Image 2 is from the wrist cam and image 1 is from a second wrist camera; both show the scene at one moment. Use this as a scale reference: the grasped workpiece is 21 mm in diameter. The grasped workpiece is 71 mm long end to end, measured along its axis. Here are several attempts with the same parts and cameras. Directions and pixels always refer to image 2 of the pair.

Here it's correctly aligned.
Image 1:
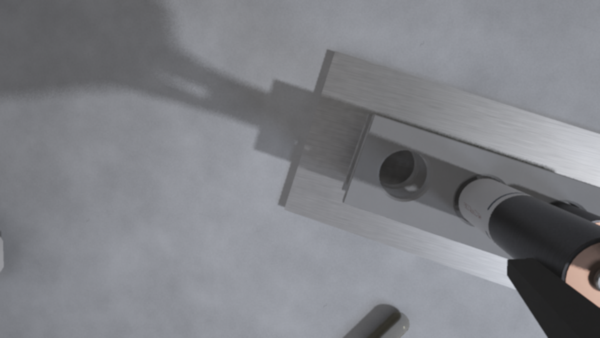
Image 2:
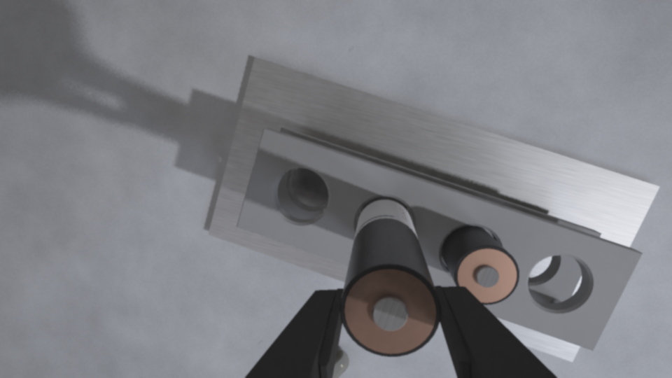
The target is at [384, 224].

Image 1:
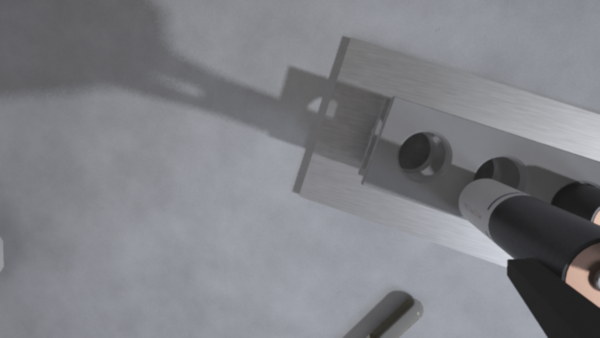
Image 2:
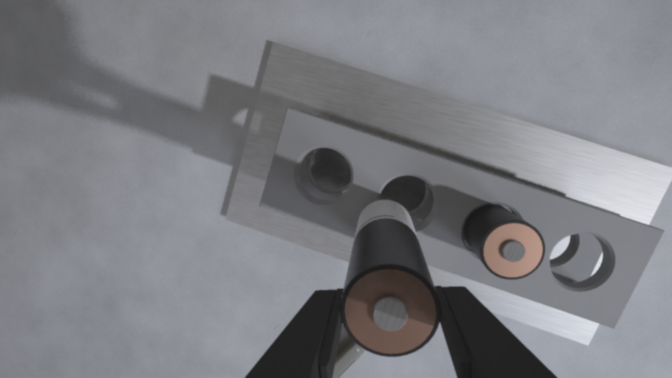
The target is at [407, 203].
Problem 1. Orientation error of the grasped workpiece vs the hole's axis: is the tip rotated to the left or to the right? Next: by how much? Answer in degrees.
0°
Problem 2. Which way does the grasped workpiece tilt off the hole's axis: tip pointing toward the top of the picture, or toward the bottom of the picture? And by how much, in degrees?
0°
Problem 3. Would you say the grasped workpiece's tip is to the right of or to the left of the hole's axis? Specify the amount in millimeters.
8.8 mm left
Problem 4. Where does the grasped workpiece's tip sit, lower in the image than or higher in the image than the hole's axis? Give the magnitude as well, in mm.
8.0 mm lower
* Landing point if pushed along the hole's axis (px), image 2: [384, 222]
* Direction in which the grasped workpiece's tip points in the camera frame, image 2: [0.11, -0.16, 0.98]

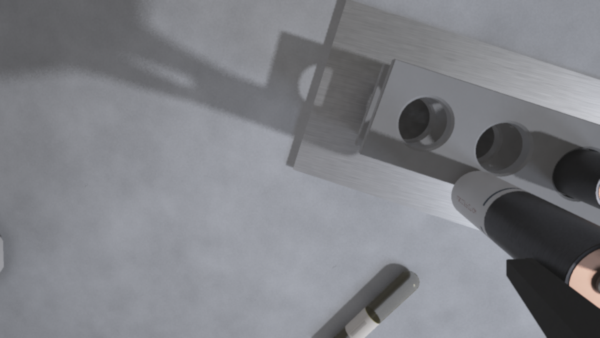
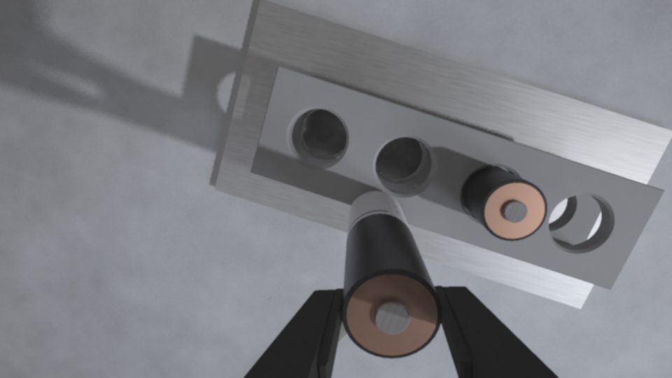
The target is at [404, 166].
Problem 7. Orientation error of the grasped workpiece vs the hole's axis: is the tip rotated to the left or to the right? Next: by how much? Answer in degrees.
2° left
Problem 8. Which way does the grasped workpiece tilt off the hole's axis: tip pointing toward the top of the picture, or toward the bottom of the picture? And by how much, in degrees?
0°
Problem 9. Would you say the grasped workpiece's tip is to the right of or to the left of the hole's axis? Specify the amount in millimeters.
10.9 mm left
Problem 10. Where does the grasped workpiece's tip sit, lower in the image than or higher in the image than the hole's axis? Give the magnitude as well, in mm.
19.4 mm lower
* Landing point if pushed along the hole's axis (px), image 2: [375, 214]
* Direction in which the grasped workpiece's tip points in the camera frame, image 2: [0.05, -0.22, 0.97]

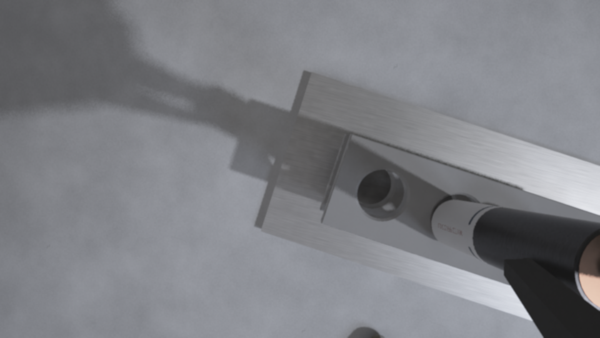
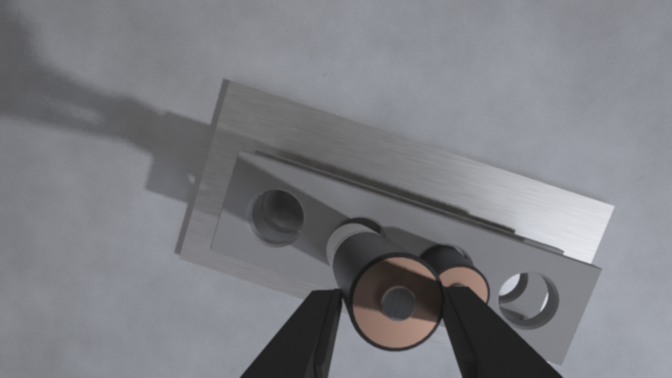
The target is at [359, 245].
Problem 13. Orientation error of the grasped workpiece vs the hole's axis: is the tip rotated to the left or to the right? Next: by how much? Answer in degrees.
7° left
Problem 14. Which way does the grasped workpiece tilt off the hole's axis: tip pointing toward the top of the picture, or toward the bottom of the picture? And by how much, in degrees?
6° down
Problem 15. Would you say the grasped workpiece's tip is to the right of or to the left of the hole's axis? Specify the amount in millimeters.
2.6 mm left
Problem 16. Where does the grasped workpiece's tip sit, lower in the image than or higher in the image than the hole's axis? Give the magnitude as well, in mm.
1.2 mm lower
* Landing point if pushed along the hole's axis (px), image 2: [352, 248]
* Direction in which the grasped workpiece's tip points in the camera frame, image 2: [-0.09, 0.00, 1.00]

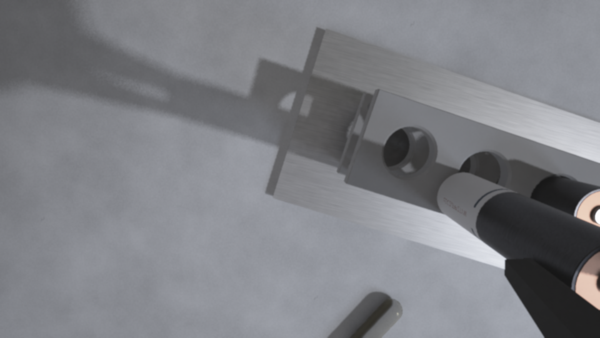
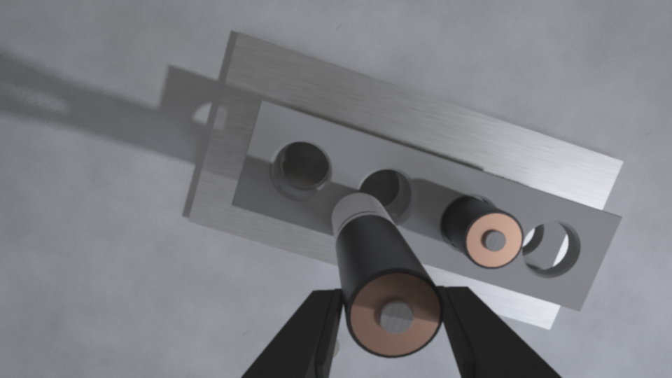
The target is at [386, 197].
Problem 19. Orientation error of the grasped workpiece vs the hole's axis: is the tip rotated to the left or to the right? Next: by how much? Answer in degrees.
2° left
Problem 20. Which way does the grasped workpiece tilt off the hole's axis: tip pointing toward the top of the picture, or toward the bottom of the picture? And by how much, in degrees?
3° up
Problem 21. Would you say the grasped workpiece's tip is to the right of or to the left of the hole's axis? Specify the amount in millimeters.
11.2 mm left
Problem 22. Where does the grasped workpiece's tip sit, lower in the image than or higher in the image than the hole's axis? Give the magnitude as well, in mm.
7.8 mm lower
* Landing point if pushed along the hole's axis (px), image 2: [358, 217]
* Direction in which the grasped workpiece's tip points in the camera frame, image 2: [-0.05, -0.21, 0.98]
